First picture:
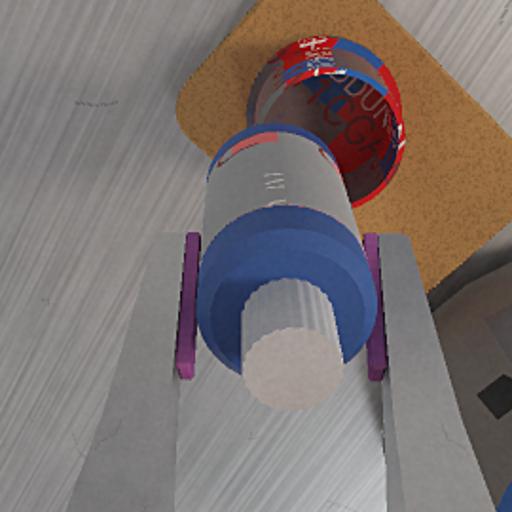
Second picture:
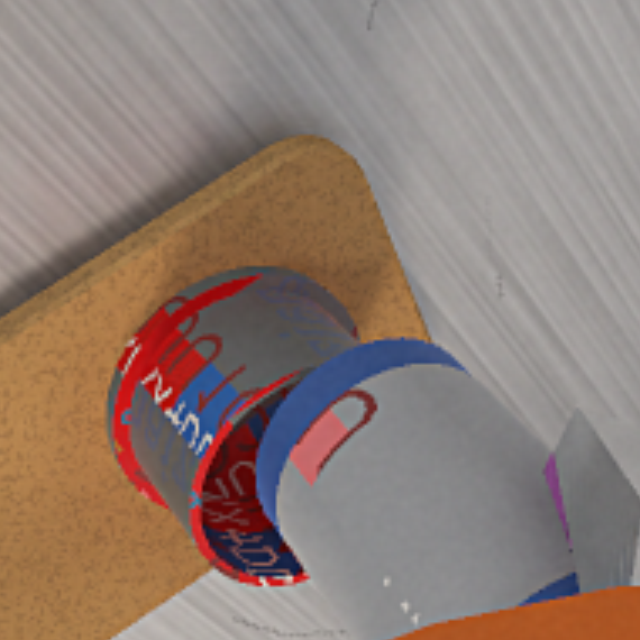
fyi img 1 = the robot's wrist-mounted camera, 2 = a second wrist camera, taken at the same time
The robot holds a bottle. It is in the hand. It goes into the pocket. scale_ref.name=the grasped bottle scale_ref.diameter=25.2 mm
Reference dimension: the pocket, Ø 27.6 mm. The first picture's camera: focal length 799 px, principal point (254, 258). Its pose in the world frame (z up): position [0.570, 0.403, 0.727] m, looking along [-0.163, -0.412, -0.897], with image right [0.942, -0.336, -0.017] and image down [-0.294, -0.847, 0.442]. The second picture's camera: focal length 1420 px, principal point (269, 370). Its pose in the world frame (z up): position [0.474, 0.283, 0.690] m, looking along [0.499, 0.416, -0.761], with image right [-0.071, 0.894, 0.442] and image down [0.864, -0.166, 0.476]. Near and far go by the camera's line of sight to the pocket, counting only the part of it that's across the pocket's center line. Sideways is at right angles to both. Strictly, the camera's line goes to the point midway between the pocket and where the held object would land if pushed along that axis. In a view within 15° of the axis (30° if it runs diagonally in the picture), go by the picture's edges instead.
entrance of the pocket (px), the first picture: (329, 143)
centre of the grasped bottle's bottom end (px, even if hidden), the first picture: (273, 183)
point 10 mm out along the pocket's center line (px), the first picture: (332, 160)
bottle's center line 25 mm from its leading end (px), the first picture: (279, 242)
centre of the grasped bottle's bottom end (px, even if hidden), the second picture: (358, 434)
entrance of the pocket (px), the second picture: (310, 478)
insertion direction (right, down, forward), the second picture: [-0.44, -0.48, 0.76]
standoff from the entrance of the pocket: 9.9 mm
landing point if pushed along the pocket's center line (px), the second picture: (314, 388)
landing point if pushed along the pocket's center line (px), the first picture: (272, 165)

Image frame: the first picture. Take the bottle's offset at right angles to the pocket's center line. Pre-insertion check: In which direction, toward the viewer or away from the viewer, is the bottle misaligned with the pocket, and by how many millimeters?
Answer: Away from the viewer, 3.3 mm

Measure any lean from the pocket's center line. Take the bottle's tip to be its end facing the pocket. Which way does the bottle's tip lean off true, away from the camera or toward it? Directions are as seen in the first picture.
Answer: Toward

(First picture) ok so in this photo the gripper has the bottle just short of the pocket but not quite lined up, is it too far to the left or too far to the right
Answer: too far to the left

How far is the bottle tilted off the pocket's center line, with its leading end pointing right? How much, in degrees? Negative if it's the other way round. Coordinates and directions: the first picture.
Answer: -2

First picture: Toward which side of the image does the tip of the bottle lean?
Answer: Left
